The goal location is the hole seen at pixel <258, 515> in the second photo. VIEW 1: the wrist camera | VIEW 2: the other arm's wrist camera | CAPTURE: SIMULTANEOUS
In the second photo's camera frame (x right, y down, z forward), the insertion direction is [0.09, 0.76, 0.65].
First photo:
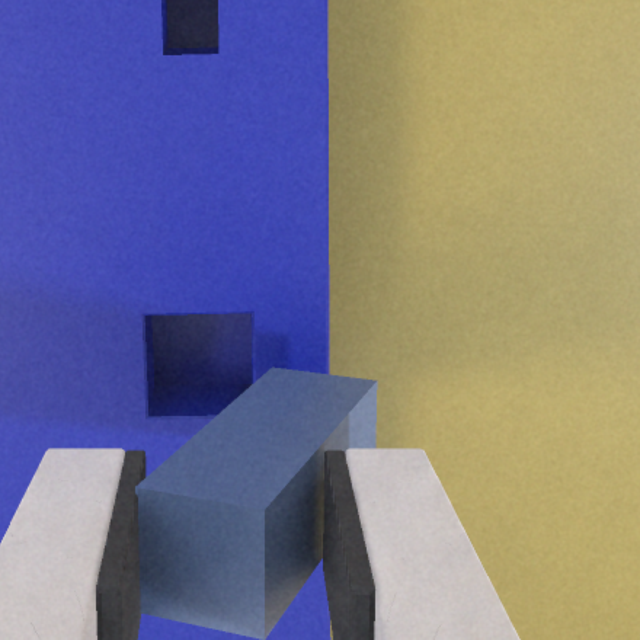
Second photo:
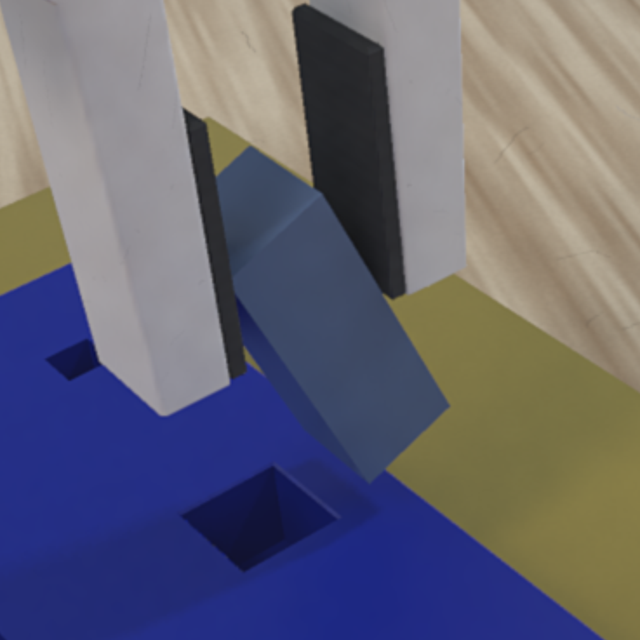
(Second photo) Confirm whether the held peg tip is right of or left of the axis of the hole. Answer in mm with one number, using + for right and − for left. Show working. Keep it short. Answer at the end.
Tip at (376, 418), hole at (258, 515)
Gap along the axis ≈ 8.9 mm
Pushed straight in, it lands at (382, 477)
Its miss has a component of 128.2 px right
Scale that way ≈ 8.67 px/mm
Offset = 128.2 / 8.67 = 14.8 mm
=> 14.8

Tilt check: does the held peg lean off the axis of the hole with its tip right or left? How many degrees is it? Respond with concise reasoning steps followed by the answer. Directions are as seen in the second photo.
Tip at (376, 418)
30 mm back along its center line: (265, 251)
If it were straight, that would be at (351, 190)
The difference has a component of 93.6 px left
At about 9.81 px/mm, that's 93.6 / 9.81 = 9.5 mm
Its back end leans asin(9.5 / 30) = 18° that way, so its tip points right
=> Right, 18 deg

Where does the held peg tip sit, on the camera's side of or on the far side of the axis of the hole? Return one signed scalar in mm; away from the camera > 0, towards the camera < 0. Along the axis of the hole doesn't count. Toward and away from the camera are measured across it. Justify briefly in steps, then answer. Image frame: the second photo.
The second photo: tip at (376, 418), hole at (258, 515)
The first photo: tip at (323, 425), hole at (199, 366)
Let g be the gap along the axis, d the offset away from the second photo's camera, and s the offset to the right in the second photo
s ≈ 14.8 mm
In the second photo it looks 8.6 mm out along the axis: 0.76 g + 0.65 d - 0.03 s = 8.6
In the first photo it looks 5.6 mm out along the axis: 0.31 g - 0.86 d + 0.4 s = 5.6
Solving: g = 8.9 mm, d = 3.6 mm
=> 3.6

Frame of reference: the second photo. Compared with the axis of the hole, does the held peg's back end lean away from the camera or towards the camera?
Towards
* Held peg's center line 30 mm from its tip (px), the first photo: (225, 534)
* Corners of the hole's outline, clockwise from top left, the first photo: (144, 316), (251, 314), (253, 415), (148, 417)
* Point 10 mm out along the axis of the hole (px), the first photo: (197, 393)
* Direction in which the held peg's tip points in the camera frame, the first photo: [0.40, -0.21, 0.89]
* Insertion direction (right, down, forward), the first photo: [0.02, -0.22, 0.98]
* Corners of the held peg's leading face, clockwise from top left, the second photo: (304, 430), (382, 355), (450, 406), (369, 484)
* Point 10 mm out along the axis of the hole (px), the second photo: (247, 447)
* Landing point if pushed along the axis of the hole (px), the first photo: (318, 399)
